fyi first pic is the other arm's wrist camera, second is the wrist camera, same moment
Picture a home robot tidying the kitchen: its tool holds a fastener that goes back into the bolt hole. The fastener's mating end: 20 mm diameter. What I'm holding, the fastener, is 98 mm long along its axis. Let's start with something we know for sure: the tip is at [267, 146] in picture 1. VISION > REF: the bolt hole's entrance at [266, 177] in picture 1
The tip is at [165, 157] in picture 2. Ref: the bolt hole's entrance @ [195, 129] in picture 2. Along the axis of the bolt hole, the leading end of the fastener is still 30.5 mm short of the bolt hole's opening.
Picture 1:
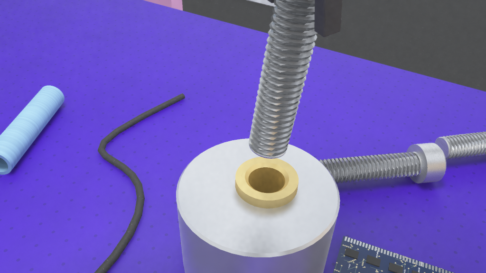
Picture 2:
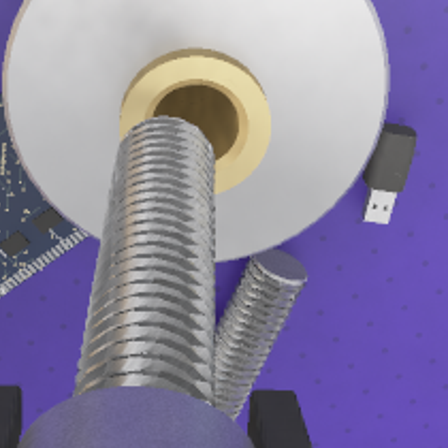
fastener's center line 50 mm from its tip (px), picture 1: [287, 56]
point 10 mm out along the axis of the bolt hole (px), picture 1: [268, 163]
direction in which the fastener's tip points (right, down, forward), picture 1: [-0.13, 0.78, 0.61]
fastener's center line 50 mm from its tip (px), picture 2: [151, 318]
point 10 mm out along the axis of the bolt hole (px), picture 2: [197, 146]
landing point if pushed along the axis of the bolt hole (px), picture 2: [162, 102]
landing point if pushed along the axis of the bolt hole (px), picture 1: [264, 189]
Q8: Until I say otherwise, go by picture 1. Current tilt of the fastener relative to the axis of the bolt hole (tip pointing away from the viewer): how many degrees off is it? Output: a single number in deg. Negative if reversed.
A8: 0
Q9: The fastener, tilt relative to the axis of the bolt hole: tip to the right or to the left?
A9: left
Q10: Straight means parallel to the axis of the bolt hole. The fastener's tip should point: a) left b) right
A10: b
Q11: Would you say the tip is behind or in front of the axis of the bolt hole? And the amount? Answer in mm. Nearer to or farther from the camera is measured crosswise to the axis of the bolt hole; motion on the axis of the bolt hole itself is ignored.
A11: in front, 10.1 mm
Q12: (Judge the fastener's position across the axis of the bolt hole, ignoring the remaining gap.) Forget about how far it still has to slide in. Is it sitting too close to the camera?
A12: Yes
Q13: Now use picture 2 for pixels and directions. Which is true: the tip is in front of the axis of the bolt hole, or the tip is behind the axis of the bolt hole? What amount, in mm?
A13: in front, 7.3 mm
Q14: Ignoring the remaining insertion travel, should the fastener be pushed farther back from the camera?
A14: Yes.
